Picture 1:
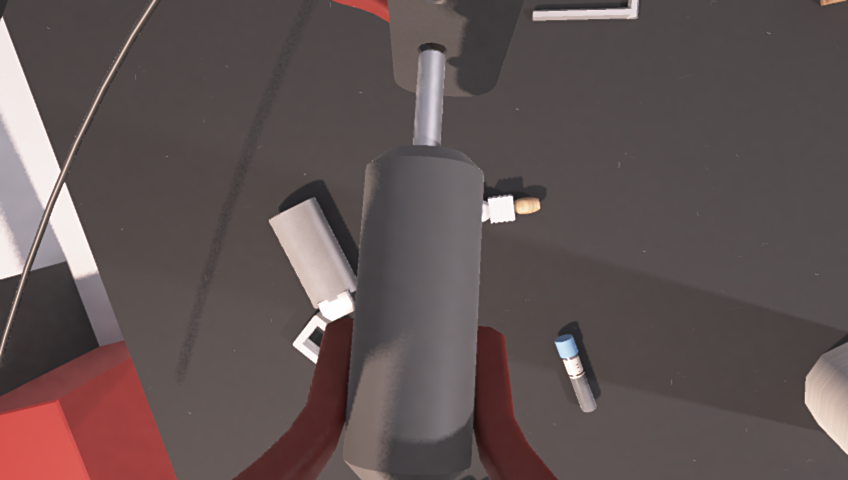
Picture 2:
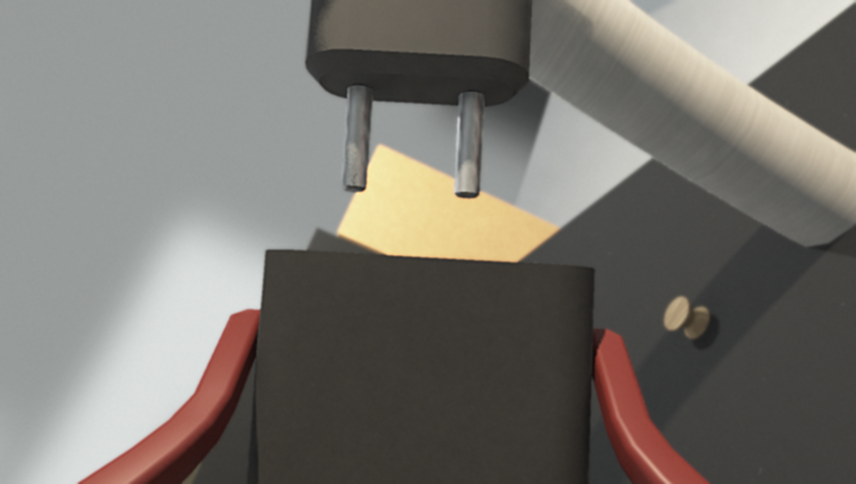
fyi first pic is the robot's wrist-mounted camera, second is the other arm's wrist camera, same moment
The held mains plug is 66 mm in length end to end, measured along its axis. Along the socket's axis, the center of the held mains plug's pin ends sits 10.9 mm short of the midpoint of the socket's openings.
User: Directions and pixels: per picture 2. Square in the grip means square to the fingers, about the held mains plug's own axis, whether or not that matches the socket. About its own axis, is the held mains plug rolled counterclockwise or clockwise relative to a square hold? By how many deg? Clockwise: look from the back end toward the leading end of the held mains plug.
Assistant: 0°
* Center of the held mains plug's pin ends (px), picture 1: (430, 80)
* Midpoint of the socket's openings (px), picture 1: (434, 24)
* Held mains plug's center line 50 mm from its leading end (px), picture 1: (413, 362)
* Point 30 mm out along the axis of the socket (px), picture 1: (424, 182)
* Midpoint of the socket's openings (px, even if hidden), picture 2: (406, 258)
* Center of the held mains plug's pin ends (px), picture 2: (410, 193)
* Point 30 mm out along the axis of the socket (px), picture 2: (416, 83)
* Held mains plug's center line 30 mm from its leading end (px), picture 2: (420, 22)
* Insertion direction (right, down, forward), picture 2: [-0.06, 0.99, -0.09]
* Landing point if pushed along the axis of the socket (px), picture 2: (406, 258)
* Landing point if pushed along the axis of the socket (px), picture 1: (434, 24)
